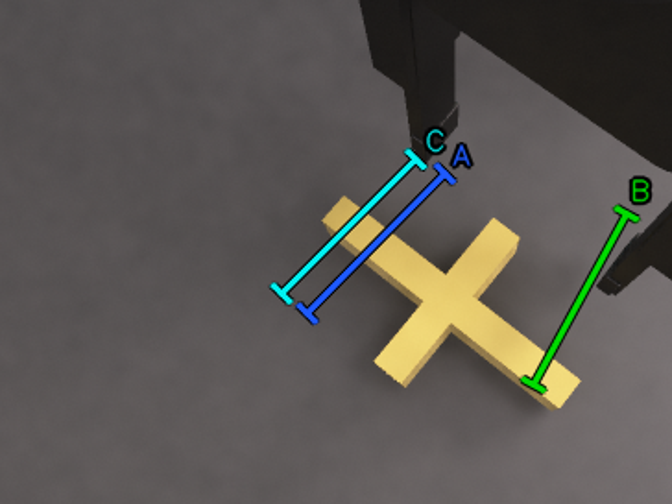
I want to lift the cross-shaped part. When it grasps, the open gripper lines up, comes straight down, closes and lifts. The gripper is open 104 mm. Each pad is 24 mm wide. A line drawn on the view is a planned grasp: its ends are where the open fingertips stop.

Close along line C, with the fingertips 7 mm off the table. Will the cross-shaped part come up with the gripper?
Yes
